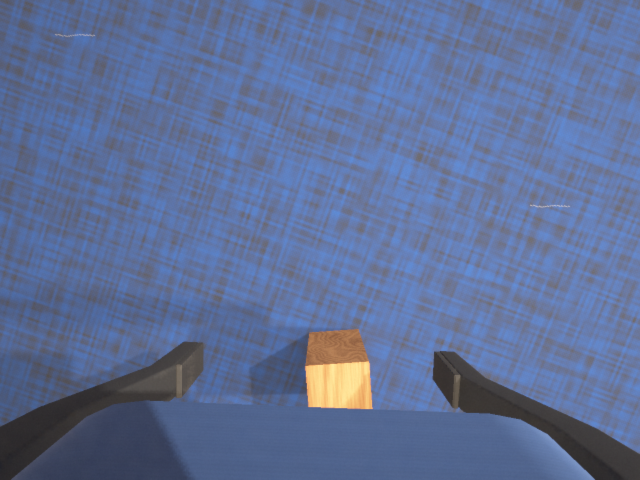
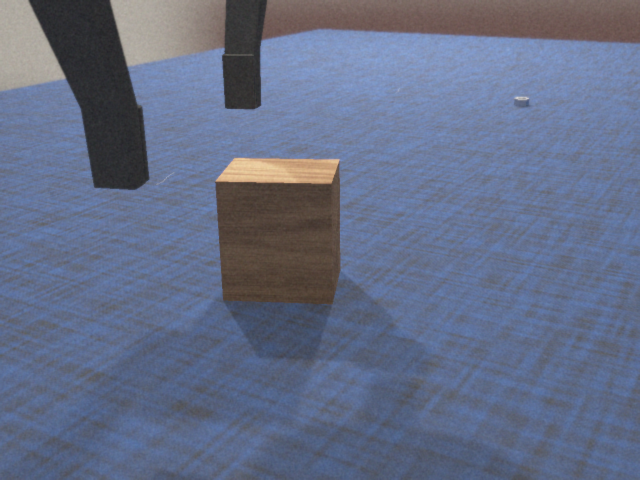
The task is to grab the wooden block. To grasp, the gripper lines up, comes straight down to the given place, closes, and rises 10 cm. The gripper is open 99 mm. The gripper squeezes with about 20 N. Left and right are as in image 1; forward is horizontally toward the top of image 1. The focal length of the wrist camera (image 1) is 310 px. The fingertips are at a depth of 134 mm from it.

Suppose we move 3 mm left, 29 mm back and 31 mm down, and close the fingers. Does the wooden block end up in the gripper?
Yes

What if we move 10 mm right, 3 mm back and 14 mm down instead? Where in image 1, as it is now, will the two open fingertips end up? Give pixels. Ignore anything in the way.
(235, 350) and (443, 358)

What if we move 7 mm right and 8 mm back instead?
(219, 375) and (448, 383)

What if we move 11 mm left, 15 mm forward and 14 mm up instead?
(161, 335) and (417, 344)

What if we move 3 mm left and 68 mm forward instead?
(192, 198) and (429, 206)

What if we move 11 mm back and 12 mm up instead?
(192, 396) and (443, 406)

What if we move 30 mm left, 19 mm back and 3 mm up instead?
(133, 403) and (363, 411)
